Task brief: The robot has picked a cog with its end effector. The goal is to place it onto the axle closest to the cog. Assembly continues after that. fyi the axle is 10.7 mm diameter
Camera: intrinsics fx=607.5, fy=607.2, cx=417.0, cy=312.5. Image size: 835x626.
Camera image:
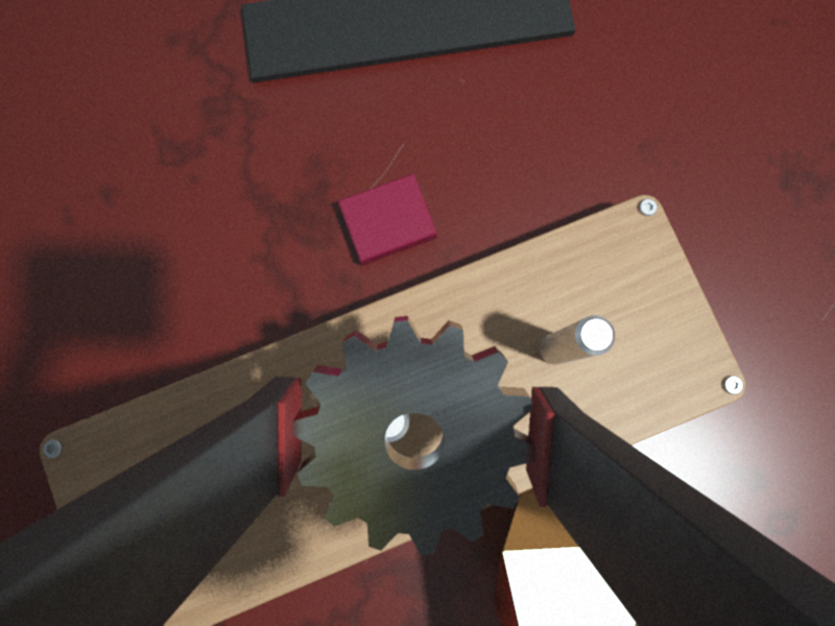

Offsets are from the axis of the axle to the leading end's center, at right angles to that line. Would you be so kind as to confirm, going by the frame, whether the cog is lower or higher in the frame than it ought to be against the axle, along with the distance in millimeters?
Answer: Lower, 2 mm
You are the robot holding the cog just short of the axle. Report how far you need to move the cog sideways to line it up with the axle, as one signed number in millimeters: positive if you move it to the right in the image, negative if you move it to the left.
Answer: -7 mm
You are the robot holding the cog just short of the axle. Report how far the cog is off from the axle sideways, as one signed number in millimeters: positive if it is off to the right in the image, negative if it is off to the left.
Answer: +7 mm
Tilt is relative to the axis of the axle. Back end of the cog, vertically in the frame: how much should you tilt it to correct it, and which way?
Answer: 16.9°, up
